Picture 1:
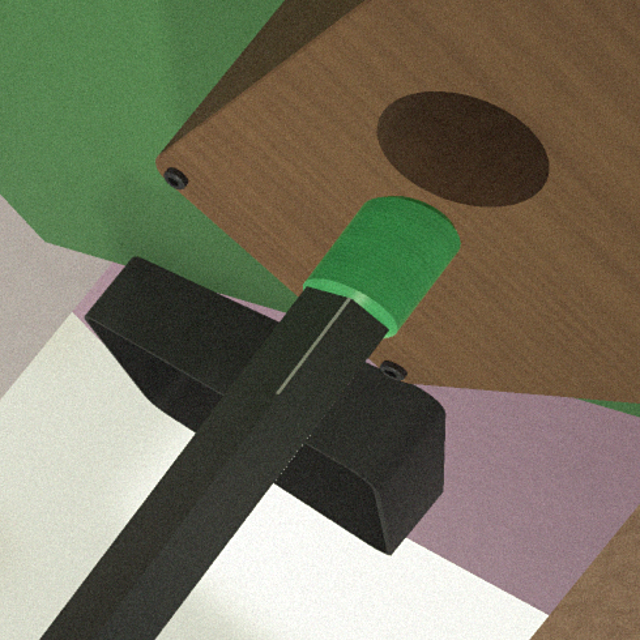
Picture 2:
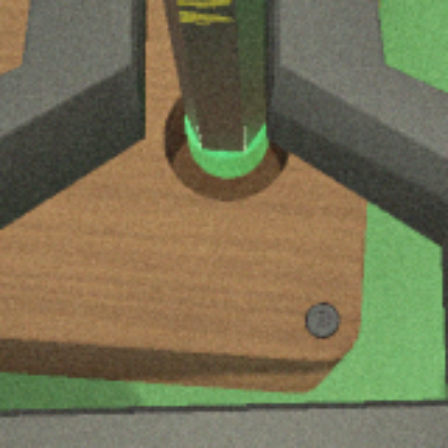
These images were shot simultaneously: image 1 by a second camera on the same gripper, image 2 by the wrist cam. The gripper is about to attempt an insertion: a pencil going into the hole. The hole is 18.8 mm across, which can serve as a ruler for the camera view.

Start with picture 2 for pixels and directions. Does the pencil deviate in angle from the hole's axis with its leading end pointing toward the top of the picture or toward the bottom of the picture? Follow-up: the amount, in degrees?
down, 0.2°

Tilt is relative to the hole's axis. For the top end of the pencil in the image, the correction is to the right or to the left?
right

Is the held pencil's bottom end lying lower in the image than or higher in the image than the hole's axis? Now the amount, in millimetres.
lower, 3.3 mm
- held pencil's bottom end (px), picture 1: (414, 221)
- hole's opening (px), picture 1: (456, 152)
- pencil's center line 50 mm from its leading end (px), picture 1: (143, 578)
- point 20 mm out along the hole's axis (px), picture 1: (347, 285)
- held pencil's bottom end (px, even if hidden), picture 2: (228, 141)
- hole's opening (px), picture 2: (227, 137)
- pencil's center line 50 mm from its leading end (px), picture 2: (218, 26)
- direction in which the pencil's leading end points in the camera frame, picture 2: [-0.05, 0.32, 0.94]
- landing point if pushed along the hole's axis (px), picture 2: (227, 159)
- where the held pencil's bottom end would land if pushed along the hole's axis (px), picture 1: (478, 143)
